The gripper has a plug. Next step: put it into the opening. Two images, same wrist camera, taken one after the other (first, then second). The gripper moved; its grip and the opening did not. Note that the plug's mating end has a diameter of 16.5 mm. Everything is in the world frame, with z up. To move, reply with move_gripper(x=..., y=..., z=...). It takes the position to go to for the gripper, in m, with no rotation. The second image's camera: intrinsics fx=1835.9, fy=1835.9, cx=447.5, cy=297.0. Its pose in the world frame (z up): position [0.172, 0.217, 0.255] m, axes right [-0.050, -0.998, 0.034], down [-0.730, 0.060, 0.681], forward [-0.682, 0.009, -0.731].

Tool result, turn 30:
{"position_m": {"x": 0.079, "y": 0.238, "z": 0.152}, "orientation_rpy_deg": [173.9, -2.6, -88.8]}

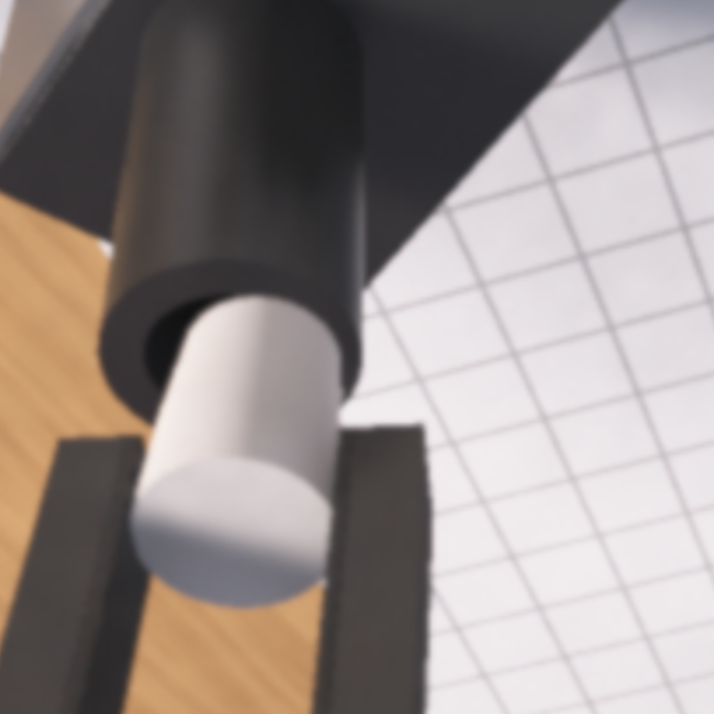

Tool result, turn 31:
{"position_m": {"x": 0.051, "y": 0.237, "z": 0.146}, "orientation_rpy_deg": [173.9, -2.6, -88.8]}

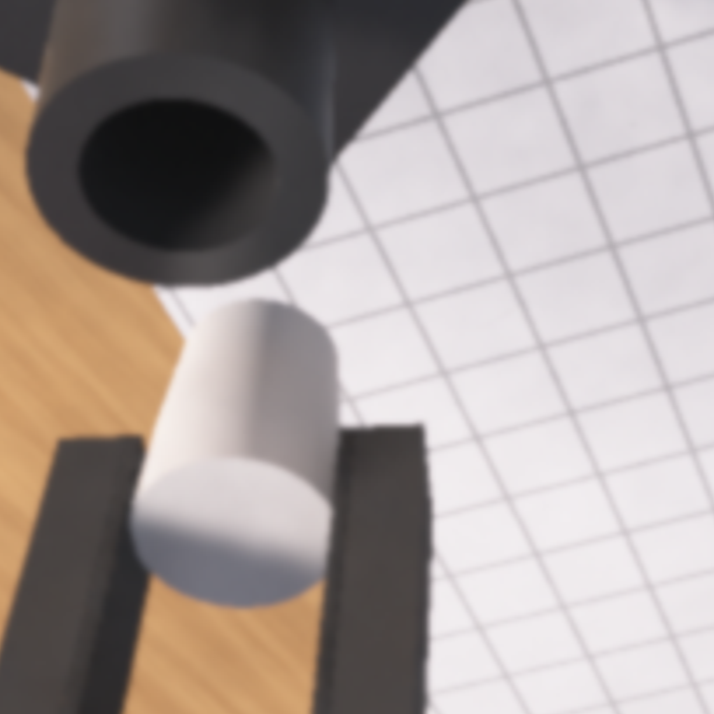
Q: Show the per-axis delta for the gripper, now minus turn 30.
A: {"x": -0.028, "y": -0.001, "z": -0.006}
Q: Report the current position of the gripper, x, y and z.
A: {"x": 0.051, "y": 0.237, "z": 0.146}
